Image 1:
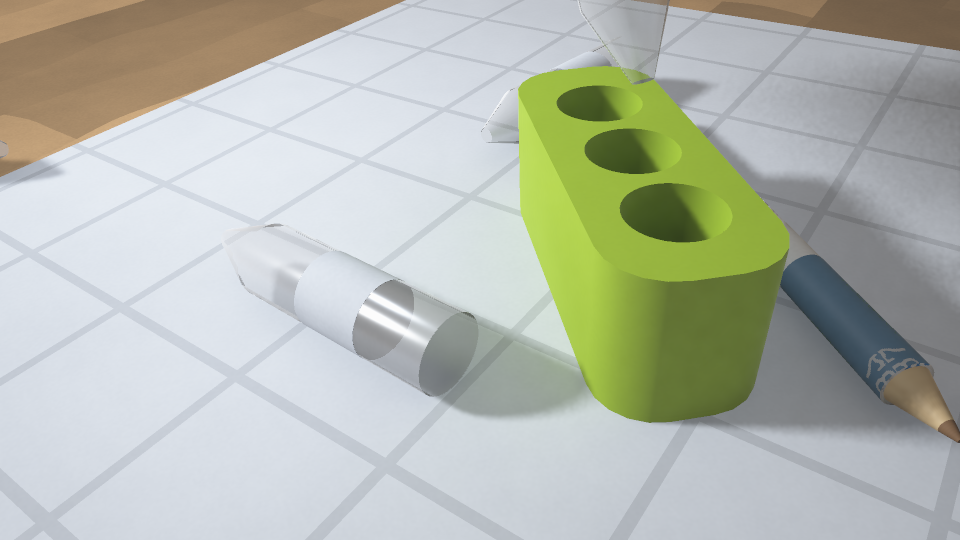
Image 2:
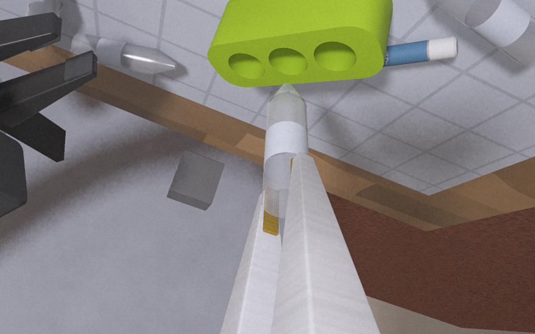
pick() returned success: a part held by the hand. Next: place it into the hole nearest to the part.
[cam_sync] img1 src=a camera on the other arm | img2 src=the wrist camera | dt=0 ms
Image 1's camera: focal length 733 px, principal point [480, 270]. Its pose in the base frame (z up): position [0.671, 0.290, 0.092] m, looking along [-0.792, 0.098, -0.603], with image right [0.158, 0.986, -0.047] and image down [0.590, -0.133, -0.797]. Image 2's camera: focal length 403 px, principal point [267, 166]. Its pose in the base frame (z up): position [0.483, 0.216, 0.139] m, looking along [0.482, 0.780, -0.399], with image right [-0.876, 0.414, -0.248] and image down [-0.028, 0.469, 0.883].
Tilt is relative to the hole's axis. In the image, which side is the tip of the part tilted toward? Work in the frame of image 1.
Right
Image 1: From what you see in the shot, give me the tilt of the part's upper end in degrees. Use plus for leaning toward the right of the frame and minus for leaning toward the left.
-17°
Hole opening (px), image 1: [632, 150]
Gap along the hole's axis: 12.0 mm
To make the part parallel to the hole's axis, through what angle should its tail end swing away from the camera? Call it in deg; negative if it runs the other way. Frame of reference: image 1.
-13
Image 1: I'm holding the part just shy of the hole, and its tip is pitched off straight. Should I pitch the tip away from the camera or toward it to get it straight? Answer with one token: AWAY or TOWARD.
AWAY
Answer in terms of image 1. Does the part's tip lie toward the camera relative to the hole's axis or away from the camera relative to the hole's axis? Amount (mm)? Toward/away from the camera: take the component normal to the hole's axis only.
Away, 2.3 mm
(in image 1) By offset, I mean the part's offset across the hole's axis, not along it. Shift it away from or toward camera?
Toward
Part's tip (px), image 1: [643, 81]
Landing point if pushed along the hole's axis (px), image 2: [293, 64]
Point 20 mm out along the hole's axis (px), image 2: [276, 100]
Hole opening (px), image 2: [288, 62]
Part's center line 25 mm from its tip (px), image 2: [286, 127]
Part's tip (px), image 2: [287, 86]
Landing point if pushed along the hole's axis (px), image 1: [637, 144]
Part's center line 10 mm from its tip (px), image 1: [630, 22]
